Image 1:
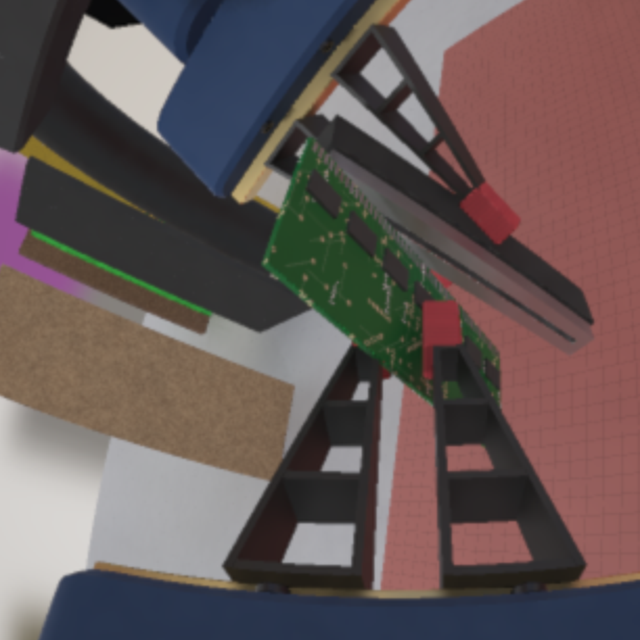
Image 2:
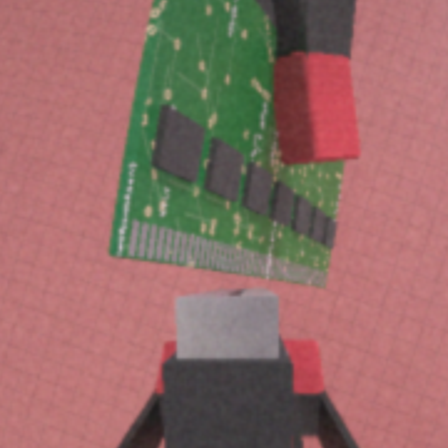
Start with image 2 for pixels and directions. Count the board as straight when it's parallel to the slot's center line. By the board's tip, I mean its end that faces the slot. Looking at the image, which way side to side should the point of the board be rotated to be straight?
Right

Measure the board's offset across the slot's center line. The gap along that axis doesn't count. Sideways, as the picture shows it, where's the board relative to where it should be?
Too far right

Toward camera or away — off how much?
16.5 mm toward the camera.

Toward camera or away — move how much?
16.5 mm away from the camera.

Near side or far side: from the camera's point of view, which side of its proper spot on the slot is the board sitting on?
Near side
